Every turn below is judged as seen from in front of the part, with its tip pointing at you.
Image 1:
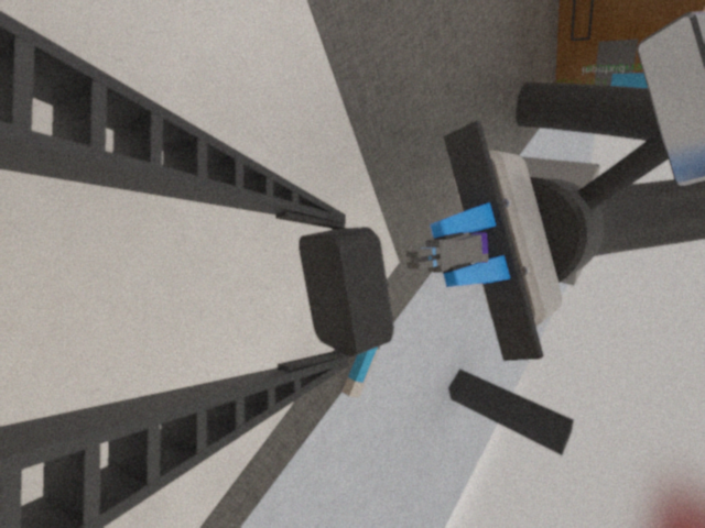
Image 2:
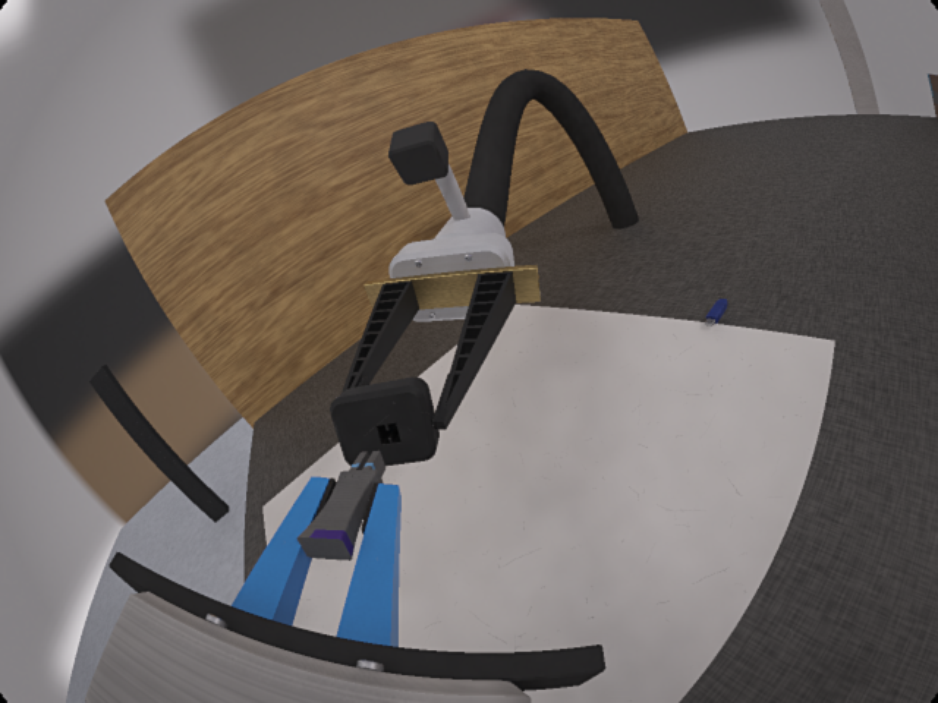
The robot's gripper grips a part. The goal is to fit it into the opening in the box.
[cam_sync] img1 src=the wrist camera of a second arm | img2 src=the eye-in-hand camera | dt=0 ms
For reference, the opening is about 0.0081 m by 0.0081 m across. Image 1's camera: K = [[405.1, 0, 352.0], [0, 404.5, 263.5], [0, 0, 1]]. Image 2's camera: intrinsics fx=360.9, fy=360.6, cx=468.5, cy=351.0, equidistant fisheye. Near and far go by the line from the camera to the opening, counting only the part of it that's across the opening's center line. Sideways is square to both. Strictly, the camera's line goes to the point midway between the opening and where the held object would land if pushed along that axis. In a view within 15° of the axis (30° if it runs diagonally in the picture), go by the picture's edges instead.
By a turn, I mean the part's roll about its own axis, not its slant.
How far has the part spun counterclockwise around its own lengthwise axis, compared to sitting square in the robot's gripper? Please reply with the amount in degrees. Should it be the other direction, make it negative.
-12
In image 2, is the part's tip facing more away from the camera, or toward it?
Away
